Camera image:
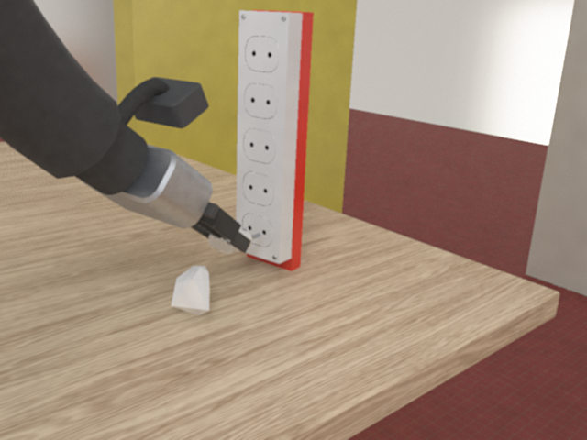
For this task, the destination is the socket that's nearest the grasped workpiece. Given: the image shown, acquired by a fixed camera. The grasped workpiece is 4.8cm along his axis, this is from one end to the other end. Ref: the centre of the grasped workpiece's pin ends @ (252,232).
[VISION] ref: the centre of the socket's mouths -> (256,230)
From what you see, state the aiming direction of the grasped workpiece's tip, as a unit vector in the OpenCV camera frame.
[0.62, -0.22, 0.75]
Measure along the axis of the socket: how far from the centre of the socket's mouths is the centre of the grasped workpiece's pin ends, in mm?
8.6 mm
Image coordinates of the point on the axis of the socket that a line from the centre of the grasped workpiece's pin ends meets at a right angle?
(251,232)
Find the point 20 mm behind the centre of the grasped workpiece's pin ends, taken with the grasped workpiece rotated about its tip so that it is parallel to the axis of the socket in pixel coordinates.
(239,237)
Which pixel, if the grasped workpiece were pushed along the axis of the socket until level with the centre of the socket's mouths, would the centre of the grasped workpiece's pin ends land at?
(257,230)
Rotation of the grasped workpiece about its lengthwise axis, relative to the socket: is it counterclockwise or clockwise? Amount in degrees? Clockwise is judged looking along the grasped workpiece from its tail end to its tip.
0 degrees
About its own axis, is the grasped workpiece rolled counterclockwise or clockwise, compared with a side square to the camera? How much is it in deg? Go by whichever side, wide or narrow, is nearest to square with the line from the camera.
28 degrees clockwise
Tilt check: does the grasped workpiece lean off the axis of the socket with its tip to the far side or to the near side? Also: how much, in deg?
2 degrees to the near side
